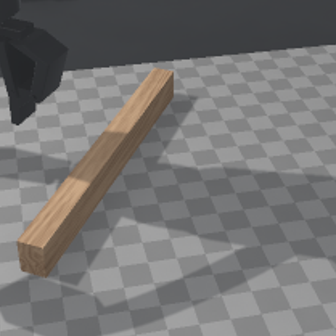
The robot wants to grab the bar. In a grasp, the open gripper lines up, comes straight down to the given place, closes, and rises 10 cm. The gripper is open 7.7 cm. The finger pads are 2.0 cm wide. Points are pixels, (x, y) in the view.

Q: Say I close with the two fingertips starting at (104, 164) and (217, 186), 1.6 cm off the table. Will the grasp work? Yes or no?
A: No
